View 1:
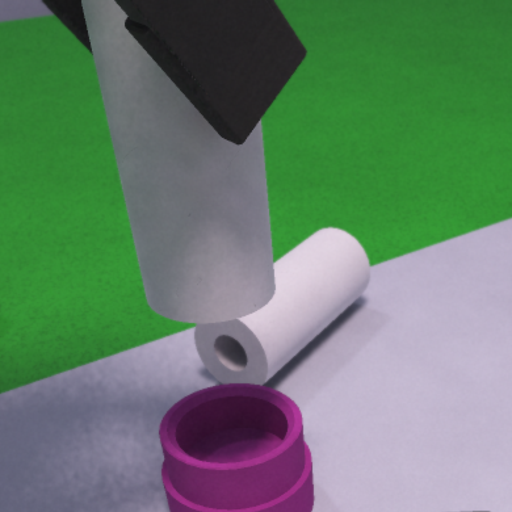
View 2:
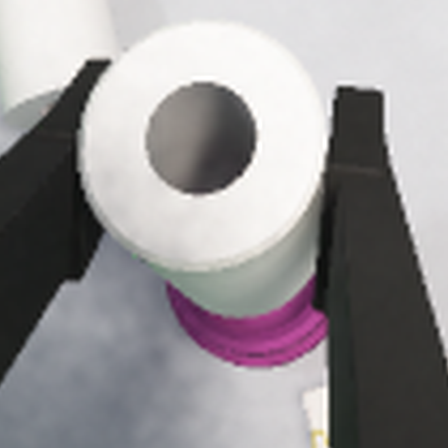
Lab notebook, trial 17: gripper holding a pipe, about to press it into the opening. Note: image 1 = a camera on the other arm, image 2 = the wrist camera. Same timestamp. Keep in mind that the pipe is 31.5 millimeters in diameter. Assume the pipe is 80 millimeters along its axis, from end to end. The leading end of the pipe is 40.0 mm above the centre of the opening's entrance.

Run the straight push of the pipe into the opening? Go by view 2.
Yes. It's lined up and straight, so guide it straight in.
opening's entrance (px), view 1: [231, 422]
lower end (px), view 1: [211, 291]
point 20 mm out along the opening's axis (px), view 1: [222, 361]
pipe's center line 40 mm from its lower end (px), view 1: [184, 112]
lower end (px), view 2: [242, 228]
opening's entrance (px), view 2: [254, 255]
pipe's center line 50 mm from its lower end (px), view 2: [221, 180]
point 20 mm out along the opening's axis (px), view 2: [249, 243]
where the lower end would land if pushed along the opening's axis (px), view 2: [254, 254]
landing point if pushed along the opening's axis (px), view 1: [231, 422]
